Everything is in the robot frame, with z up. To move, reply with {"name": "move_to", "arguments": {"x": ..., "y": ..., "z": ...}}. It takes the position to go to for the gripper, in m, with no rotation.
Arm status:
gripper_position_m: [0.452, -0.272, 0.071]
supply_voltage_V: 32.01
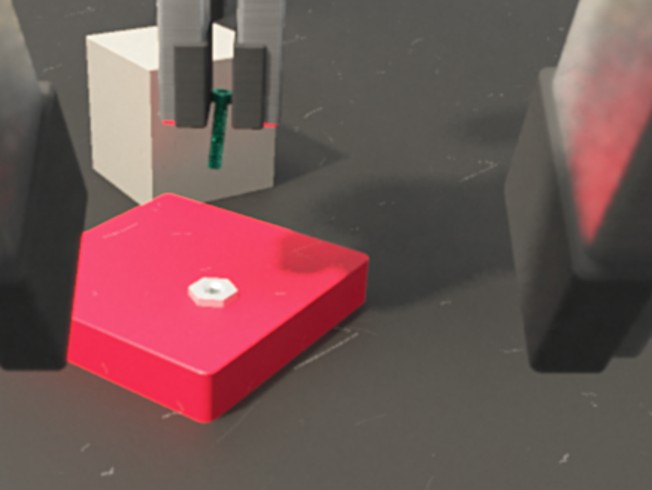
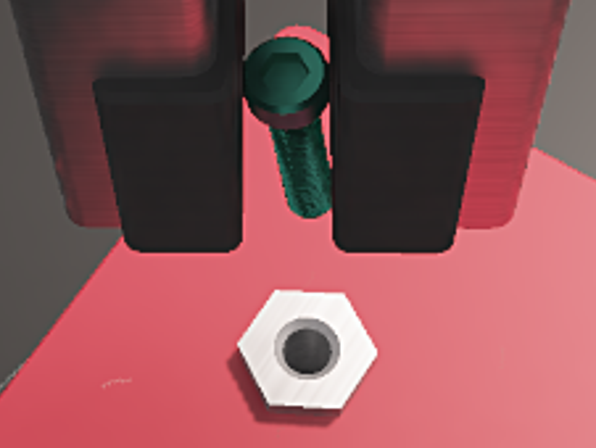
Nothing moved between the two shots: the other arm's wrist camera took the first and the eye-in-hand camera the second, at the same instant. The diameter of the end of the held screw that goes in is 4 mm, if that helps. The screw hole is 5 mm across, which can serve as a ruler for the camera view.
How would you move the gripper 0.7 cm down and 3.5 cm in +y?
{"name": "move_to", "arguments": {"x": 0.452, "y": -0.237, "z": 0.064}}
